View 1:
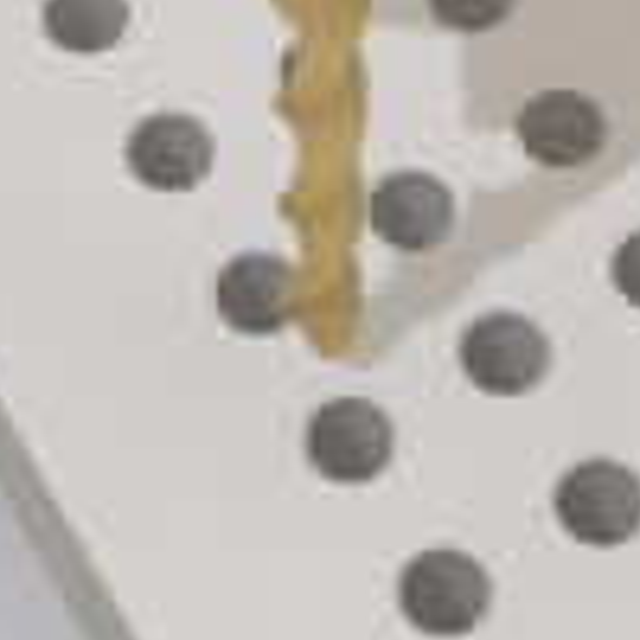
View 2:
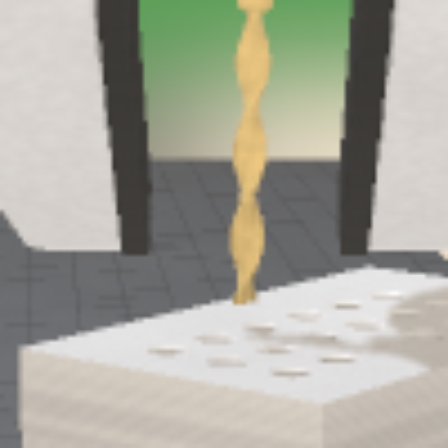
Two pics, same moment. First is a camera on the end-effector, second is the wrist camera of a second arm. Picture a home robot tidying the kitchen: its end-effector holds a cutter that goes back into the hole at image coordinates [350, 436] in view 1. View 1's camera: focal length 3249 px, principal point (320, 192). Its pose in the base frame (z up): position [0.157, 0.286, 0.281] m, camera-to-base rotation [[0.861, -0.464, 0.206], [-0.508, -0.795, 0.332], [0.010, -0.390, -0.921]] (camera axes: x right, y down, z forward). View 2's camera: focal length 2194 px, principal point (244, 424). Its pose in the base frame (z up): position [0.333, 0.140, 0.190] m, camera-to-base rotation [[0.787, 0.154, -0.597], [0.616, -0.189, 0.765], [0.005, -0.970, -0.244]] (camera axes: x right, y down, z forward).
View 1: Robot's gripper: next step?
Shift the cutter 1.6 mm right and 4.0 mm toward the camera. Then guide it straight in.
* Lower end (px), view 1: (320, 326)
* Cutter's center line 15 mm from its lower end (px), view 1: (320, 186)
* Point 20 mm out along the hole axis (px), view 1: (360, 276)
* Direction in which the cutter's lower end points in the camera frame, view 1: [0.00, 0.42, 0.91]
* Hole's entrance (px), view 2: (215, 338)
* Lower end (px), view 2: (245, 302)
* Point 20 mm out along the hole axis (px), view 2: (216, 157)
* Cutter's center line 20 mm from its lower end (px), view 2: (250, 121)
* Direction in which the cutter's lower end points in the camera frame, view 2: [-0.03, 0.97, 0.22]
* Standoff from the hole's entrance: 3.6 mm
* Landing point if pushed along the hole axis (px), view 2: (244, 333)
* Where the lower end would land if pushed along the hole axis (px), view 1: (319, 353)
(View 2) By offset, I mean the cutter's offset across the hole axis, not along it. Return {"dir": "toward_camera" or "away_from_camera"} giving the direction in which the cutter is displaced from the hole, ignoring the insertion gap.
{"dir": "away_from_camera"}
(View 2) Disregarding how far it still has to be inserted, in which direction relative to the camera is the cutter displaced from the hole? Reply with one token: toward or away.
away
